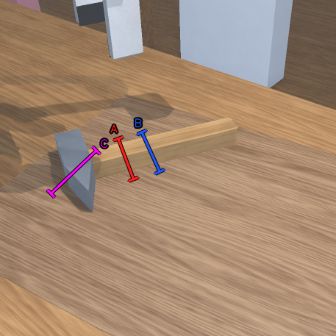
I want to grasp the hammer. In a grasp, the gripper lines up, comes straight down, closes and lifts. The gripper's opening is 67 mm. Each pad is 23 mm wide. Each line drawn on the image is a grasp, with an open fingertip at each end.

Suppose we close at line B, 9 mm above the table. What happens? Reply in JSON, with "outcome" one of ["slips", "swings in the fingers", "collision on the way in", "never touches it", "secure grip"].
{"outcome": "secure grip"}
